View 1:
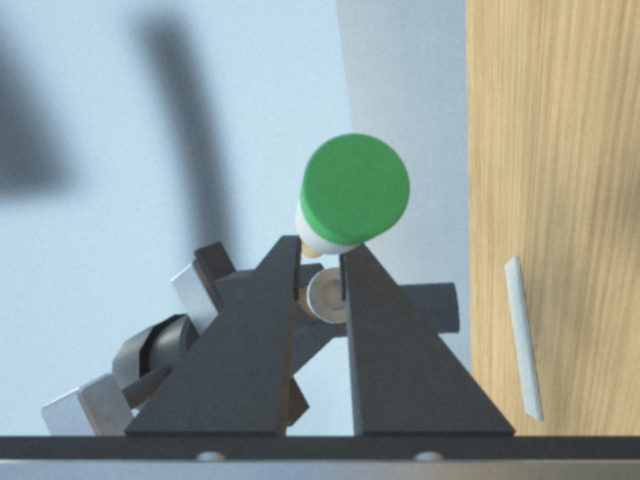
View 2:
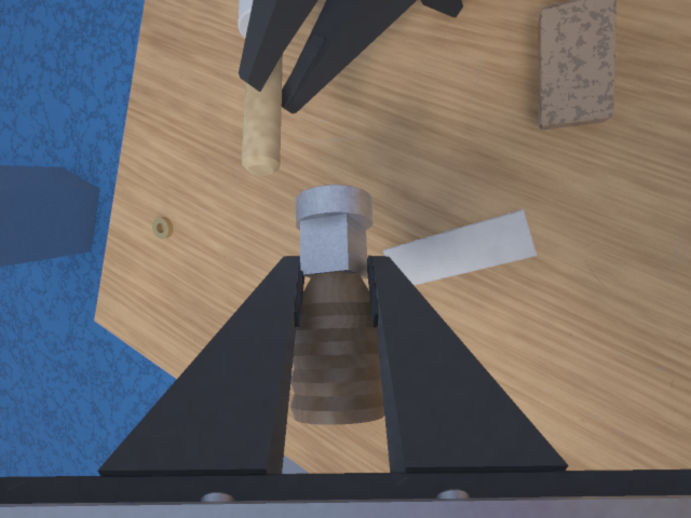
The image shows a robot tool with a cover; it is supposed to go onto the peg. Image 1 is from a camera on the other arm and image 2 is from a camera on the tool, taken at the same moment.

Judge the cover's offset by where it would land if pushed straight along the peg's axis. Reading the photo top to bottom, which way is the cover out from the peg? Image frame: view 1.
Toward the bottom
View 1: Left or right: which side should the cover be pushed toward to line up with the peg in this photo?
left
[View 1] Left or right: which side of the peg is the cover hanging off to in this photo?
right
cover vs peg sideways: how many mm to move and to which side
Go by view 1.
11.2 mm, left
